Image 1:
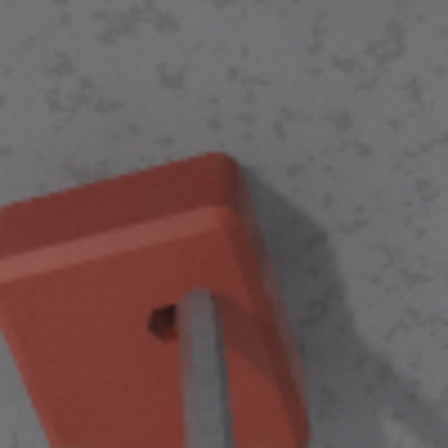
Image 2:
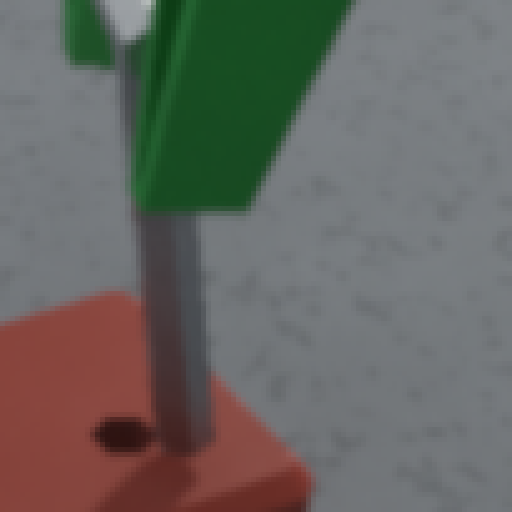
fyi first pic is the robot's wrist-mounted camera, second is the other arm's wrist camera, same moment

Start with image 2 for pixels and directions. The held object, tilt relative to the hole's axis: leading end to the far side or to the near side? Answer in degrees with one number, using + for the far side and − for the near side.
6
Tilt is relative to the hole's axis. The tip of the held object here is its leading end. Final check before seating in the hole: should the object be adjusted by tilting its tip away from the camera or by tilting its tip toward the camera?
It should be adjusted by tilting its tip 6° toward the camera.
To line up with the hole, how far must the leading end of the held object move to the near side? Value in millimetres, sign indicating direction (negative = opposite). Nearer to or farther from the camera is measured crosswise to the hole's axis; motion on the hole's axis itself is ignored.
-1.8
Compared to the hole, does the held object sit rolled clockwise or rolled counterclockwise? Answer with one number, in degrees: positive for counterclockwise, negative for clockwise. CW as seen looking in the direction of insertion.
-17
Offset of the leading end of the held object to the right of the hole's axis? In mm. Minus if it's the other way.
4.9
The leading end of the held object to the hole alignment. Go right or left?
Left
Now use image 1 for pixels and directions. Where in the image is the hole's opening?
(169, 323)
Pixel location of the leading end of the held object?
(198, 302)
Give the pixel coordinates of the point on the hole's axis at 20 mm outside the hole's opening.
(168, 427)
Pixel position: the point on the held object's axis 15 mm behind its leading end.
(206, 397)
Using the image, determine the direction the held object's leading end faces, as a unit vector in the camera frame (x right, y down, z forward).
[-0.05, -0.72, 0.69]
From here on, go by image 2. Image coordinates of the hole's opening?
(124, 435)
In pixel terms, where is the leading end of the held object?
(184, 439)
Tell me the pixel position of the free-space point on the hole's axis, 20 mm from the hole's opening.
(143, 232)
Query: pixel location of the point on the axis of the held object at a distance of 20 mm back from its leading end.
(167, 249)
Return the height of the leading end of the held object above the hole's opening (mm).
1.7
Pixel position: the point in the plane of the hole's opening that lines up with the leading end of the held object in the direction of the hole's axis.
(183, 455)
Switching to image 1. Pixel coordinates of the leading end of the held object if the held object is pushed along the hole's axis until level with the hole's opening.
(198, 294)
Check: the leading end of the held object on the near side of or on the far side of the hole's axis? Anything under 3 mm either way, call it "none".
Near side
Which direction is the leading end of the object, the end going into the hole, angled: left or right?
left
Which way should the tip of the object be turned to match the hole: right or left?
Right
